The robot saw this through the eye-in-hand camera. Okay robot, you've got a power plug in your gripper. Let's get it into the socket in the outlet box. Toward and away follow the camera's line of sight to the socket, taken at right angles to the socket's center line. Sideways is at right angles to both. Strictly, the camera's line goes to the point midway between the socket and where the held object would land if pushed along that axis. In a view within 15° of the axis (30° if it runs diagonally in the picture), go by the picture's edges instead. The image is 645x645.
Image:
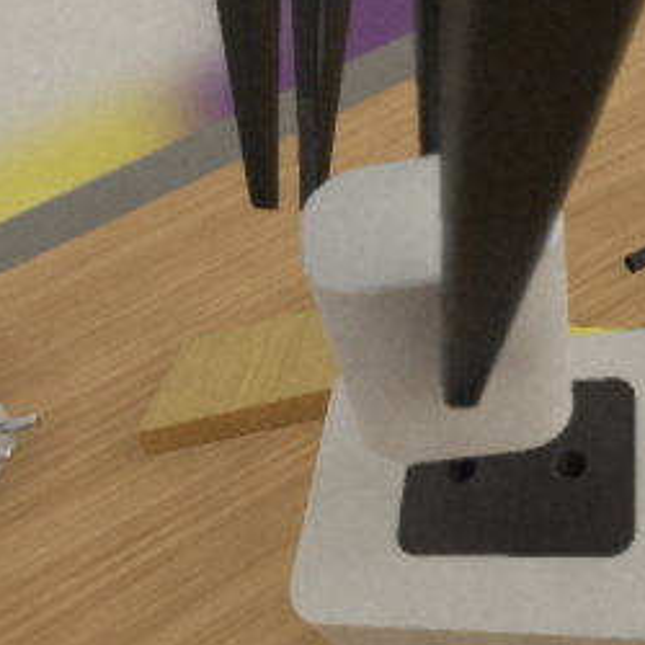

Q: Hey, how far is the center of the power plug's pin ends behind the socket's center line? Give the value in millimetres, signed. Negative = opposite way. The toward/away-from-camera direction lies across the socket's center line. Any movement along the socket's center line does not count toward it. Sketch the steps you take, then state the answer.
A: Tip at (471, 450), socket at (513, 465)
Gap along the axis ≈ 5.7 mm
Pushed straight in, it lands at (483, 466)
Its miss has a component of 16.3 px away from the viewer
Scale that way ≈ 5.07 px/mm
Offset = 16.3 / 5.07 = 3.2 mm
Final answer: 3.2
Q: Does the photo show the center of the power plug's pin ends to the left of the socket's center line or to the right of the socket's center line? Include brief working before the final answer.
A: Tip at (471, 450), socket at (513, 465)
Gap along the axis ≈ 5.7 mm
Pushed straight in, it lands at (483, 466)
Its miss has a component of 25.6 px to the left
Scale that way ≈ 5.84 px/mm
Offset = 25.6 / 5.84 = 4.4 mm
Final answer: Left
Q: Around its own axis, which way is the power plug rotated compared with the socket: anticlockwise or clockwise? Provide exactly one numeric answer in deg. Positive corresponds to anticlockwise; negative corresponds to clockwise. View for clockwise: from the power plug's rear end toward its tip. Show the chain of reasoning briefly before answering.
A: Across its tip, its midline runs from (403, 458) to (541, 442)
Matched to the socket, that would run from (404, 445) to (542, 456)
So it's rolled about 13° anticlockwise
Final answer: 13
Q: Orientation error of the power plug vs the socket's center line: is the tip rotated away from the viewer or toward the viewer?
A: Away
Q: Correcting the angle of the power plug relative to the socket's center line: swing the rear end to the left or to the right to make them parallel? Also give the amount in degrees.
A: 13° left
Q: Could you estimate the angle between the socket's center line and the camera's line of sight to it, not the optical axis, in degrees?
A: 33
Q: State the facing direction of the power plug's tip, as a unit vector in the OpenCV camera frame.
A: [0.23, 0.67, 0.70]
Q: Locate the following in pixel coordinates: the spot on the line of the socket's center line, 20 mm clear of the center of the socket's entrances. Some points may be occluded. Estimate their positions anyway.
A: (472, 405)
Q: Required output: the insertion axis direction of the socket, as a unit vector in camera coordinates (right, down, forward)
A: [0.47, 0.61, 0.64]
